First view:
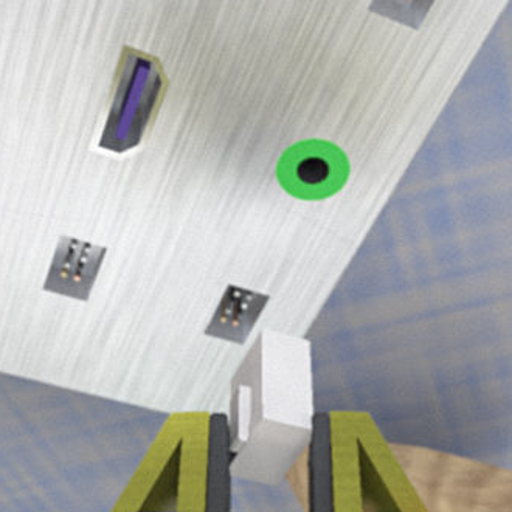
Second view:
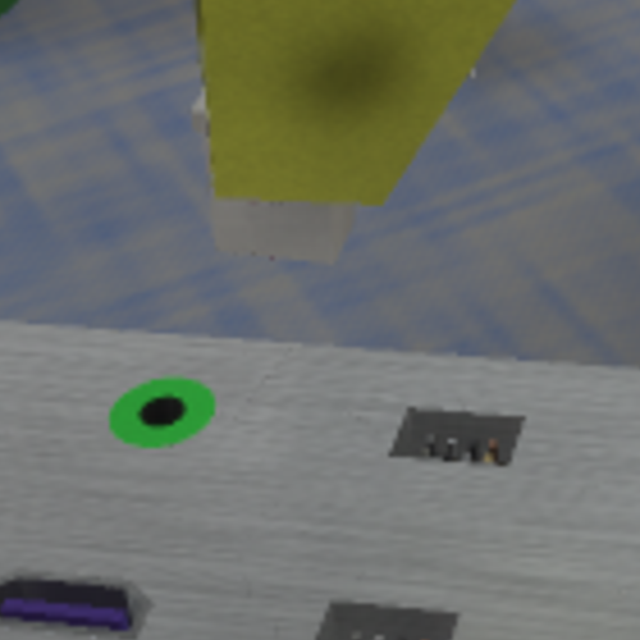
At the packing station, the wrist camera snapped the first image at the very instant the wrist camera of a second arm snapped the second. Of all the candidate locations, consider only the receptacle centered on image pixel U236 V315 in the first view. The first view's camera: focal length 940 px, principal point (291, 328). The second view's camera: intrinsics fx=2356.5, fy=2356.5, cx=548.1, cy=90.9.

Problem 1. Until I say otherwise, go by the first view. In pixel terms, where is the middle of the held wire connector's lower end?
(269, 359)

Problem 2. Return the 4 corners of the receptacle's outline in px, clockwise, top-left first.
(228, 283), (270, 296), (243, 345), (202, 334)

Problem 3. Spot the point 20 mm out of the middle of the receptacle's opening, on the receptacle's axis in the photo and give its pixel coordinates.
(235, 411)

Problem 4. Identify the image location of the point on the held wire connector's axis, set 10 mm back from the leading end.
(269, 420)

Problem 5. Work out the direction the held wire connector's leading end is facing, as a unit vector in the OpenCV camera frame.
[-0.02, -0.74, 0.68]

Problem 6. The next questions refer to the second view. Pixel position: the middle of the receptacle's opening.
(457, 436)

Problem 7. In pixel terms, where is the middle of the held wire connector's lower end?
(285, 238)

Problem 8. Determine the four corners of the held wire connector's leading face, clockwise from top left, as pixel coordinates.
(238, 211), (355, 224), (334, 266), (215, 252)

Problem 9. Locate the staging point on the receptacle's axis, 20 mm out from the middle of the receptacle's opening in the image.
(436, 263)

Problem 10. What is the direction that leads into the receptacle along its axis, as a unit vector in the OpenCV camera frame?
[0.08, 0.84, 0.53]

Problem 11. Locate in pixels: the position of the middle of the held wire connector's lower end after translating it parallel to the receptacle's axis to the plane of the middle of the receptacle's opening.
(317, 428)

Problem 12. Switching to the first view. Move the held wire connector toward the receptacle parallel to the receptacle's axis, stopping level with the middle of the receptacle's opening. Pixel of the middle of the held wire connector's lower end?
(266, 252)

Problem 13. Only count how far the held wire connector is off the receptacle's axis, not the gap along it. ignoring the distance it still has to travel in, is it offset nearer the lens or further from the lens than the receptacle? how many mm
nearer the lens, 12.8 mm

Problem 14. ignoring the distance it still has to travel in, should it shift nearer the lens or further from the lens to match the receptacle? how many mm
further from the lens, 12.8 mm

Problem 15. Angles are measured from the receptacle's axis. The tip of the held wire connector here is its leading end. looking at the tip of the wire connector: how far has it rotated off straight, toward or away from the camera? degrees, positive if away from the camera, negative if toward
-4°

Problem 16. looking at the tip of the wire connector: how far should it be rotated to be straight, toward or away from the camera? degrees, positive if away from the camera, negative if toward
+4°

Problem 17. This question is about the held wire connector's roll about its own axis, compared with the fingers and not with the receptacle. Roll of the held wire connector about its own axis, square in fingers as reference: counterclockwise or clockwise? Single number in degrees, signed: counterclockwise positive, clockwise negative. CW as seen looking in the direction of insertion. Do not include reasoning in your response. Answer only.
-23
